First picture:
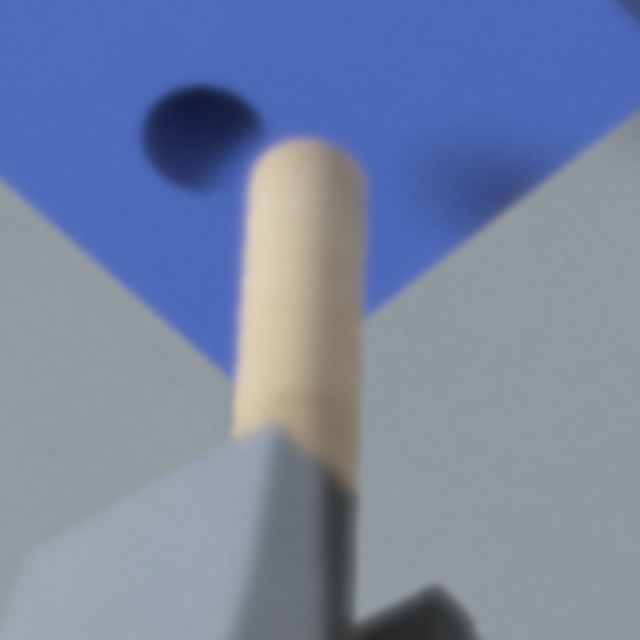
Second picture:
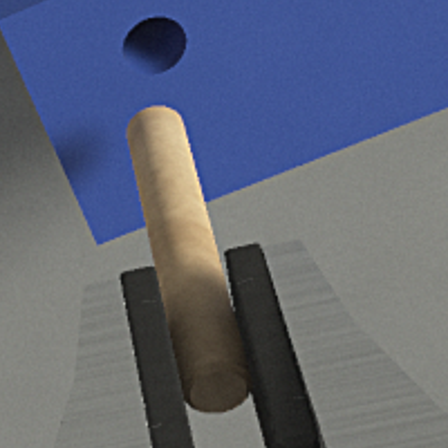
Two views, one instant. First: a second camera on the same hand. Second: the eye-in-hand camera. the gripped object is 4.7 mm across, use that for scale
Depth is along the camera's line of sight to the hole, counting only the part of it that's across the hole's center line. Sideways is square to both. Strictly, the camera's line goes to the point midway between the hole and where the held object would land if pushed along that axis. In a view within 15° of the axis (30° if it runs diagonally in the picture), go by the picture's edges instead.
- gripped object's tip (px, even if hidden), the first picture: x=309, y=180
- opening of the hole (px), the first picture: x=204, y=139
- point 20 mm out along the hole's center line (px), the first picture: x=154, y=422
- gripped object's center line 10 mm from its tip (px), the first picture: x=302, y=333
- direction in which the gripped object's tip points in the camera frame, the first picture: [0.01, -0.68, 0.73]
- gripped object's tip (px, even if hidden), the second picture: x=154, y=127
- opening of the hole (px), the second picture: x=154, y=46
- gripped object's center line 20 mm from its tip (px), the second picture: x=190, y=276
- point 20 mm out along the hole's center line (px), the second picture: x=208, y=177
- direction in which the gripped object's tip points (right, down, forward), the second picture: [0.00, -0.65, 0.76]
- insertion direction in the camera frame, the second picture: [-0.07, -0.63, 0.77]
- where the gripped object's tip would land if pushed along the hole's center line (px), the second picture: x=143, y=98
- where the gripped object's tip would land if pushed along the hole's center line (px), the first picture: x=317, y=117
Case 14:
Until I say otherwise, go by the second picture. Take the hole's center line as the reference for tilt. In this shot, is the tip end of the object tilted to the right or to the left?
It's tilted to the right.
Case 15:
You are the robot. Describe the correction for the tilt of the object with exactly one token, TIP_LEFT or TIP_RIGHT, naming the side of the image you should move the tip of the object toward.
TIP_LEFT
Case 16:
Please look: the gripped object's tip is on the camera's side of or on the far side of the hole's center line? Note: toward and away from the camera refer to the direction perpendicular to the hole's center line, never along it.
far side
